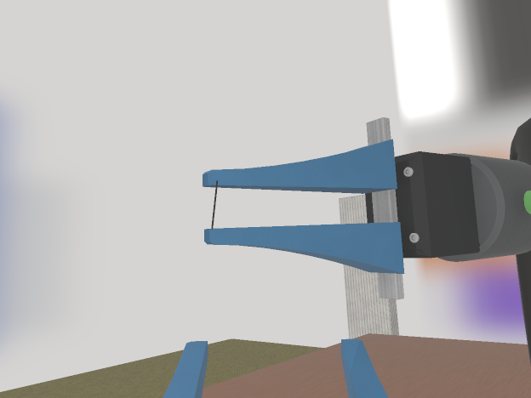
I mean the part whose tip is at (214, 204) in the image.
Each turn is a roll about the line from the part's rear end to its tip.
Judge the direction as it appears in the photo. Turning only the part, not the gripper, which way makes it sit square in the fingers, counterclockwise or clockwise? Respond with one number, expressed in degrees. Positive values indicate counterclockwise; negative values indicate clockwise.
8

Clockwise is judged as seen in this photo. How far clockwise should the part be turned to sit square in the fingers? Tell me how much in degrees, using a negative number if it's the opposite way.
-8

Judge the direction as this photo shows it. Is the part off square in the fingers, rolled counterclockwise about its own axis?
No

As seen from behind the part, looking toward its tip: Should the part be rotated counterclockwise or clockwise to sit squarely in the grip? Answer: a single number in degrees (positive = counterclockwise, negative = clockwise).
-8
